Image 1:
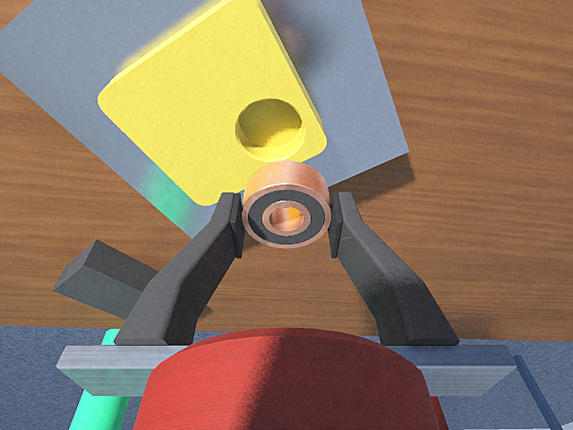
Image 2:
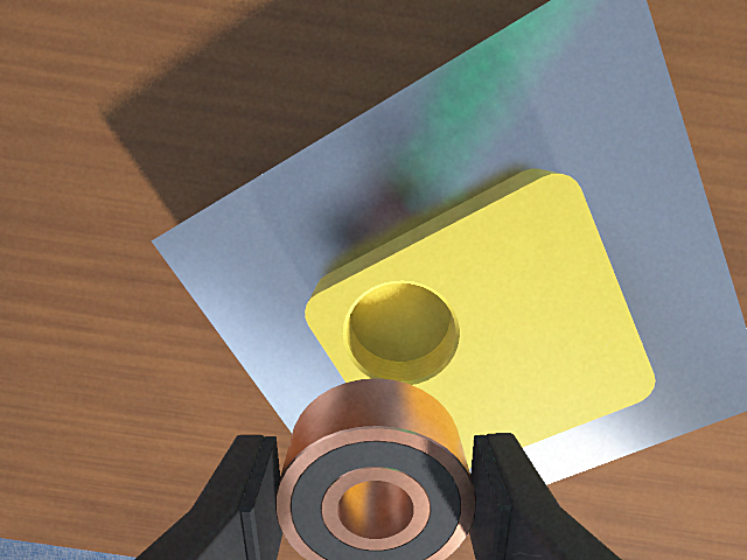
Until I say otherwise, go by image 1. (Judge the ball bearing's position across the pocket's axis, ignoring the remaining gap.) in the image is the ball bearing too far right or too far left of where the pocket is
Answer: too far right

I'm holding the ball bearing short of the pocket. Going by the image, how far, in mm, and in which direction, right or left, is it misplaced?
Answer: 6.6 mm, right

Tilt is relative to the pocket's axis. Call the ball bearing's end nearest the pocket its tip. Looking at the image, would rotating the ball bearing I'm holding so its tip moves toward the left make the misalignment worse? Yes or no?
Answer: No
